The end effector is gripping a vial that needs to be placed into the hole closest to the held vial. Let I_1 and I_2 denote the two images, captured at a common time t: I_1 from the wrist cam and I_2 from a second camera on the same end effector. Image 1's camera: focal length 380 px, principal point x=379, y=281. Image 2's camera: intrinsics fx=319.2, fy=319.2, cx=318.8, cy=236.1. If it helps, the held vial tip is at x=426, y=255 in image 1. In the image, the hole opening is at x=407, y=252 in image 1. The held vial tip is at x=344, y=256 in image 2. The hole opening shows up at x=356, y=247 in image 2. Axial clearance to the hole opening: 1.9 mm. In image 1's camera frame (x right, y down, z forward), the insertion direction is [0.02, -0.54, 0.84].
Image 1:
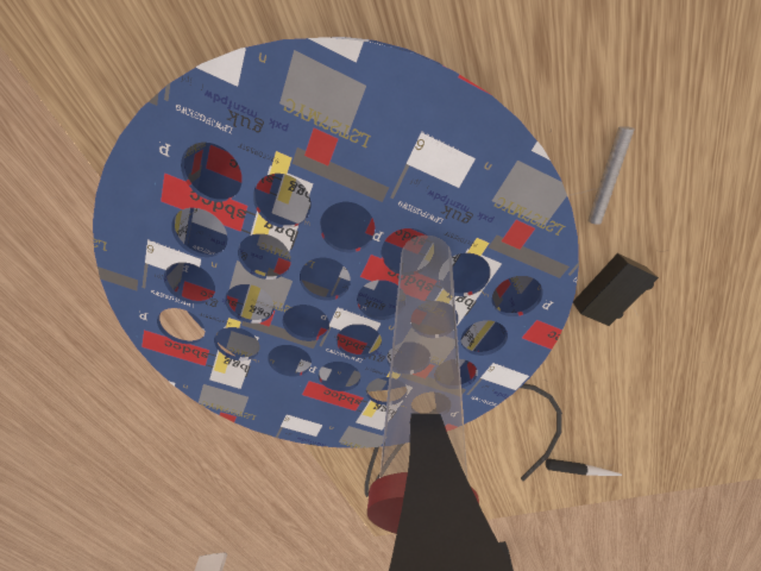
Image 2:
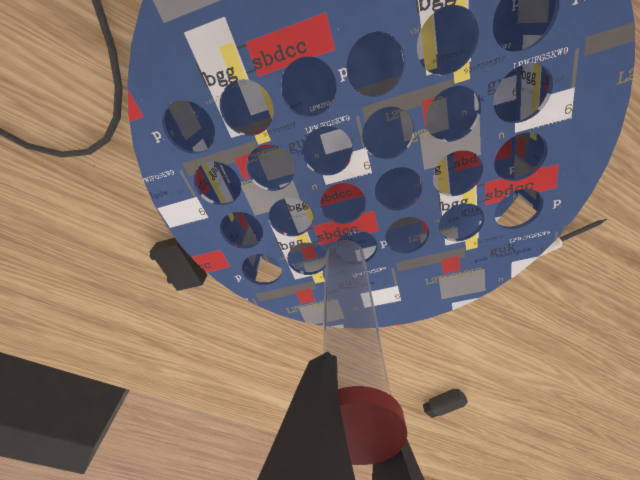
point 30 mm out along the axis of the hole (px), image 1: x=410, y=284
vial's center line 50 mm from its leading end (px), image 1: x=425, y=326
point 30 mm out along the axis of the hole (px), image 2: x=360, y=277
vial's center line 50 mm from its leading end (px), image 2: x=348, y=301
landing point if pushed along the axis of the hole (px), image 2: x=344, y=254
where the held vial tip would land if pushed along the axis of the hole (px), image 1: x=425, y=253
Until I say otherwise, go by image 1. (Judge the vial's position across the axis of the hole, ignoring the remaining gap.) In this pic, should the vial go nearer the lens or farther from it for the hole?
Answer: Nearer
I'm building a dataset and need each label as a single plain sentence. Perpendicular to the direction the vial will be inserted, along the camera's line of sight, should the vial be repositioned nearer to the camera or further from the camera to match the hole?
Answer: It should be repositioned nearer to the camera.
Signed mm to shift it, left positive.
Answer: 9 mm
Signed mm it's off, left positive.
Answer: -9 mm
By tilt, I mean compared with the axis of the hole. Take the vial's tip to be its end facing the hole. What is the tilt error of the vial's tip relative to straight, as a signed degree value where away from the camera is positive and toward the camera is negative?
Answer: -6°
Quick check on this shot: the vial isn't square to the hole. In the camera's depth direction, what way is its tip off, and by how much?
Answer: Toward the camera, 6°
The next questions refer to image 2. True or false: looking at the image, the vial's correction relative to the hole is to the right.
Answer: True
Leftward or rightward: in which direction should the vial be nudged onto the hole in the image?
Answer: Rightward
